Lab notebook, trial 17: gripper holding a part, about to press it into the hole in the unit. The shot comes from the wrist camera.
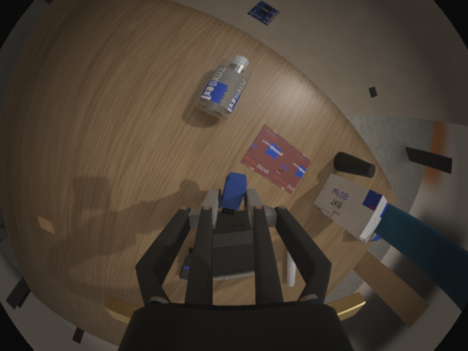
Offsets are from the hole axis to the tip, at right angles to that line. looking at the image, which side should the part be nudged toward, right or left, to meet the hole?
right

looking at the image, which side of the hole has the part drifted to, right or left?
left

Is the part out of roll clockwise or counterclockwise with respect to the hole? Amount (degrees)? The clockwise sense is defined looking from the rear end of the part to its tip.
Unclear from this view: probably between 33.0° clockwise and 5.0° counterclockwise. A closer look or another angle would help.

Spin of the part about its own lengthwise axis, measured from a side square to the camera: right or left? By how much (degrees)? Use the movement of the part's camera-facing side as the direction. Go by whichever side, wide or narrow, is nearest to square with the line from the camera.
Can't tell exactly from this view: somewhere between 15.0° left and 22.0° right. A closer look or another angle would help.

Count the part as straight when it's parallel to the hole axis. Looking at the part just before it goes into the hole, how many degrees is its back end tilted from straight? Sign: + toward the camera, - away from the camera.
+23.8°

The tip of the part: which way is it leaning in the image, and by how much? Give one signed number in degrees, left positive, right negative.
11.8°

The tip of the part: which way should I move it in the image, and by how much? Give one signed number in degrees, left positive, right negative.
-11.8°

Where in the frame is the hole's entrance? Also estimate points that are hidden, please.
[237, 224]

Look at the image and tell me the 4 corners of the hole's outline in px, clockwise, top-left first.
[231, 224], [243, 222], [244, 225], [232, 227]

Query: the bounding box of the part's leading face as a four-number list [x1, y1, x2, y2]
[221, 210, 233, 215]

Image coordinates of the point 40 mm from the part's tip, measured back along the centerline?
[236, 182]

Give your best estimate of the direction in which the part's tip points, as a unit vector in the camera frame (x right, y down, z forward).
[-0.20, 0.76, 0.62]

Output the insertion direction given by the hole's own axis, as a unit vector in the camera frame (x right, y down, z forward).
[0.01, 0.96, 0.27]

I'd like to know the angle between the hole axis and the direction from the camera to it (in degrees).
57.3°

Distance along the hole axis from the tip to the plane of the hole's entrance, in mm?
15.1 mm

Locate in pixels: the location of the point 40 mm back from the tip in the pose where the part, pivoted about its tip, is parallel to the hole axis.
[226, 173]

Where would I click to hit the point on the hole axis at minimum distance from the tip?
[237, 212]

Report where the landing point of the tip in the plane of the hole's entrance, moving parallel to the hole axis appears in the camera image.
[227, 225]
